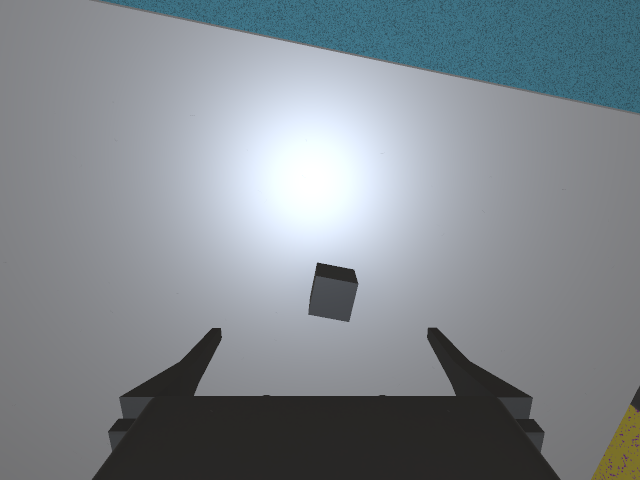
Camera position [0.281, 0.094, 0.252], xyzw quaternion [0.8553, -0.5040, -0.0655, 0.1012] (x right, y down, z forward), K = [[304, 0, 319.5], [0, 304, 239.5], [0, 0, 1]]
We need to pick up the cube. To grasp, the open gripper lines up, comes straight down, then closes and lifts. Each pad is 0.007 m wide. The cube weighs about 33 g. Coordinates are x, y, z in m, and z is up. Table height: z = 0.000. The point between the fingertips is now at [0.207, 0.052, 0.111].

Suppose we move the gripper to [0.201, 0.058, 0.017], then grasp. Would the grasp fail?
No

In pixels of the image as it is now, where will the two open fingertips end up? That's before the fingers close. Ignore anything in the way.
[249, 275] and [379, 274]

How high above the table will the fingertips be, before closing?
0.017 m
